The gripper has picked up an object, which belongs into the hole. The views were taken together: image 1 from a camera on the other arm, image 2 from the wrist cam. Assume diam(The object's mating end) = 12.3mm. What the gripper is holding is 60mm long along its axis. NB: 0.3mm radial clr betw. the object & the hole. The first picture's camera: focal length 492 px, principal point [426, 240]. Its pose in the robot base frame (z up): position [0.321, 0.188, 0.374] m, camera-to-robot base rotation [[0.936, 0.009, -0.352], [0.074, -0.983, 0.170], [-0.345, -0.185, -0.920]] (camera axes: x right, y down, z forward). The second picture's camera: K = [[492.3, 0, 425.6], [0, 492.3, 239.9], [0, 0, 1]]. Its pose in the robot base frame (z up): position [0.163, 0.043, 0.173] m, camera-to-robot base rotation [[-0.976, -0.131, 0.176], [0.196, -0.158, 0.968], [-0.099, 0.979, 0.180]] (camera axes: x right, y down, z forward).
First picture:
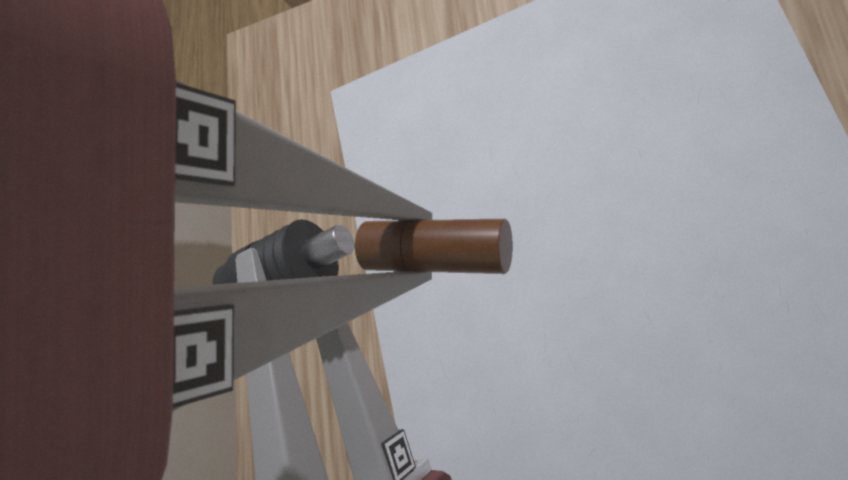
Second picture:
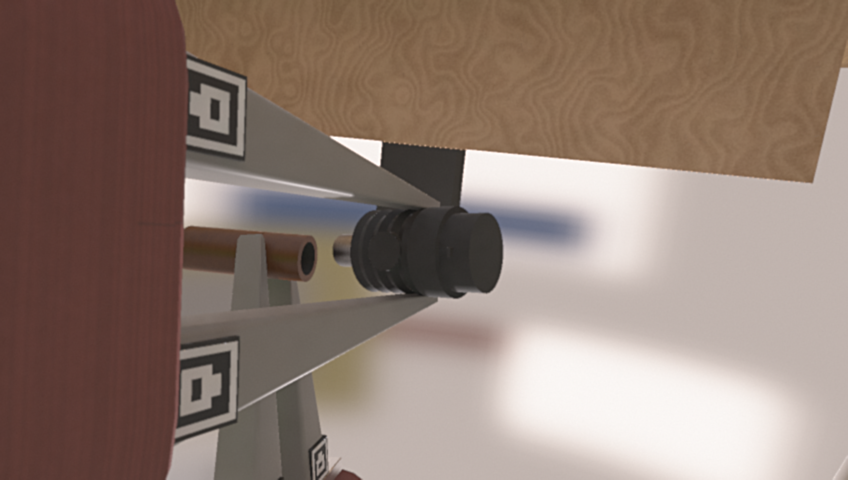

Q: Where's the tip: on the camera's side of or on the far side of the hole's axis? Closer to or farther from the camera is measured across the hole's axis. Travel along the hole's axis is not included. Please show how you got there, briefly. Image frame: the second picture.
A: The second picture: tip at [342, 250], hole at [308, 258]
The first picture: tip at [344, 239], hole at [367, 245]
Let g be the gap along the axis, d the offset away from the second picture's camera, and s the offset downward in the second picture
s ≈ -4.4 mm
In the second picture it looks 12.5 mm out along the axis: 0.91 g + 0.41 d + 0.01 s = 12.5
In the first picture it looks -2.5 mm across the axis (down is positive): -1.0 d + 0.05 s = -2.5
Solving: g = 12.8 mm, d = 2.3 mm
=> far side
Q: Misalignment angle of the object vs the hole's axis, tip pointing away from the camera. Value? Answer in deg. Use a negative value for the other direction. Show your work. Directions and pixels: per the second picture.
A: If it were straight, the object would be seen about 70° from end-on
It's seen about 49° from end-on
Its tail end leans 70 - 49 = 21° towards the camera, so its tip points away from the camera
=> 21
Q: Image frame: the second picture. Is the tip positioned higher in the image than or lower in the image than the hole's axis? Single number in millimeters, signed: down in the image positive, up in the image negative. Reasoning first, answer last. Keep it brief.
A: Tip at [342, 250], hole at [308, 258]
Gap along the axis ≈ 12.7 mm
Pushed straight in, it lands at [311, 247]
Its miss has a component of 11.4 px up in the image
Scale that way ≈ 2.61 px/mm
Offset = 11.4 / 2.61 = 4.4 mm
=> -4.4
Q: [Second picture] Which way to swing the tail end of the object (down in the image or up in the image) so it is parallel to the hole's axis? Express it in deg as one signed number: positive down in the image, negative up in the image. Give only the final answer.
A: 3
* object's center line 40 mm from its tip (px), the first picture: [271, 274]
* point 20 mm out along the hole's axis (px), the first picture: [321, 245]
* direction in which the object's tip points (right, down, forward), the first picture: [0.83, -0.36, -0.43]
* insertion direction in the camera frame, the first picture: [0.92, 0.00, -0.40]
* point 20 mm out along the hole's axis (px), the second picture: [358, 263]
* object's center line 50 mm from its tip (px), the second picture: [458, 252]
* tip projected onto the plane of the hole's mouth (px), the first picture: [373, 238]
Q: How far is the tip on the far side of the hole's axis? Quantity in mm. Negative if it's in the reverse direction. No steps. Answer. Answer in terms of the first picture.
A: 4.3
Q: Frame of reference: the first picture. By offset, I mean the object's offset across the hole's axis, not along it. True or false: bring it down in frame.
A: True
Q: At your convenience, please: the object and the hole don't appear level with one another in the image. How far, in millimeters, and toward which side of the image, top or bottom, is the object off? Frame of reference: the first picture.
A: Toward the top, 2.4 mm
